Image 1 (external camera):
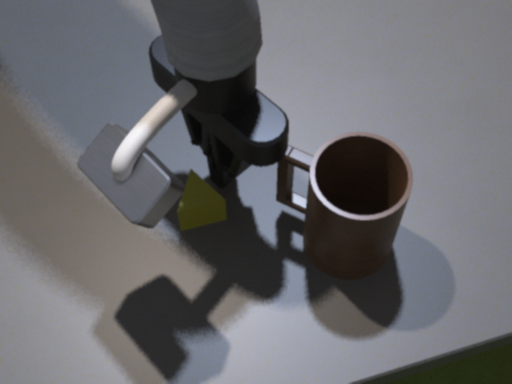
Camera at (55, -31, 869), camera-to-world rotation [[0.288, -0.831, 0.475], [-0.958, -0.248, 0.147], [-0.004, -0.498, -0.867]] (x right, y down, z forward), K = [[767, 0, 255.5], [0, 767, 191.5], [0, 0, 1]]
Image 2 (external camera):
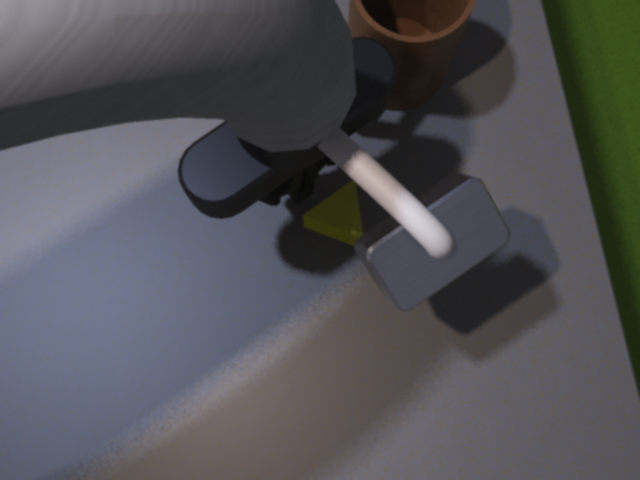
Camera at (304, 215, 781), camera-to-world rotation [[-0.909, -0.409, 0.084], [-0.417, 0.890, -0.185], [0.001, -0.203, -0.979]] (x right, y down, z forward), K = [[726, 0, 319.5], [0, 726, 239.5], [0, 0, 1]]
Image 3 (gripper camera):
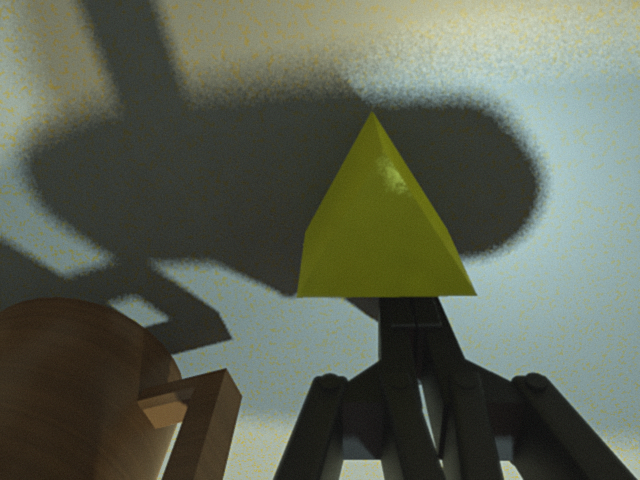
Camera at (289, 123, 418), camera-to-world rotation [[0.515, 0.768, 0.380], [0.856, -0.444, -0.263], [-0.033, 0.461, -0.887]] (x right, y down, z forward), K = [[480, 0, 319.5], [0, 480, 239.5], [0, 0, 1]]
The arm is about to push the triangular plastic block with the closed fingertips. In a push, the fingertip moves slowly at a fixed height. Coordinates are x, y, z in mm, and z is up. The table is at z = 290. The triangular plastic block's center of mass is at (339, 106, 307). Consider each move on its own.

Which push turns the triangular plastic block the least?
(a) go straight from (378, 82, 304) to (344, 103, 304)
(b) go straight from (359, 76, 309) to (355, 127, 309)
(a)

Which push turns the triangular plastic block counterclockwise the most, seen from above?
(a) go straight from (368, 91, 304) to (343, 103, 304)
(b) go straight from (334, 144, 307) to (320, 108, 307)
(b)

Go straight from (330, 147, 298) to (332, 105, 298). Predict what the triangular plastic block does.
It slides, and turns counterclockwise by about 60° (seen from above).

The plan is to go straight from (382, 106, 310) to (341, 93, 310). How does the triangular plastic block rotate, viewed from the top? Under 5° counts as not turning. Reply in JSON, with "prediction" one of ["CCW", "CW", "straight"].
{"prediction": "CW"}

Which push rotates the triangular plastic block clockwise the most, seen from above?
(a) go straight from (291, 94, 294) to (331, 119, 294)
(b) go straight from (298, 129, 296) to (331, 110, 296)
(a)

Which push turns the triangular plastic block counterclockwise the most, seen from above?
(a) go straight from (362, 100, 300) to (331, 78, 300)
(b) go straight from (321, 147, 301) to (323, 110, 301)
(b)
